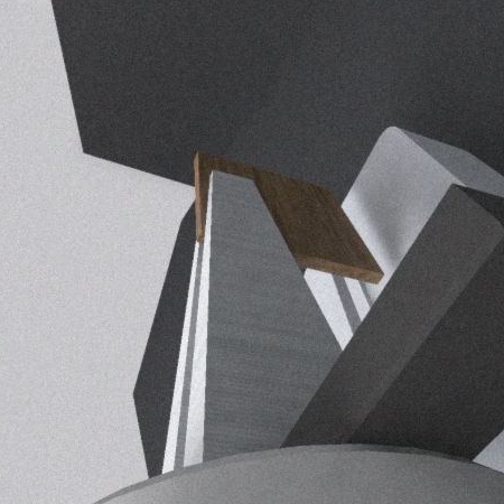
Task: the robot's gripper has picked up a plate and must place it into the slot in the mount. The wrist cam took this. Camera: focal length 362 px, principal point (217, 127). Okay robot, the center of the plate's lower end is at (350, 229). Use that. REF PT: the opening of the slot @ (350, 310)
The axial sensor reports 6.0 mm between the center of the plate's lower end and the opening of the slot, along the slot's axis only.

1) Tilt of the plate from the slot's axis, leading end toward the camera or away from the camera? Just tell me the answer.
away
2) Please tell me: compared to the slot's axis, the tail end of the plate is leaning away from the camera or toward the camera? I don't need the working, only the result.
toward
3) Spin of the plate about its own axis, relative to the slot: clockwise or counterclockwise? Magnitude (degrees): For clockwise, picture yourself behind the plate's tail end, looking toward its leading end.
0°
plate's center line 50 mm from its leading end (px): (230, 197)
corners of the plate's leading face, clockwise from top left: (330, 189), (385, 274), (378, 284), (325, 197)
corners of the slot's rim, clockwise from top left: (334, 255), (381, 374), (372, 387), (328, 266)
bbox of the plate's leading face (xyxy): [325, 189, 385, 284]
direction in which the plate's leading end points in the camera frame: [0.94, 0.29, 0.20]
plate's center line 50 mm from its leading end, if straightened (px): (229, 192)
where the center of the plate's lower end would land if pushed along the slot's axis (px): (364, 233)
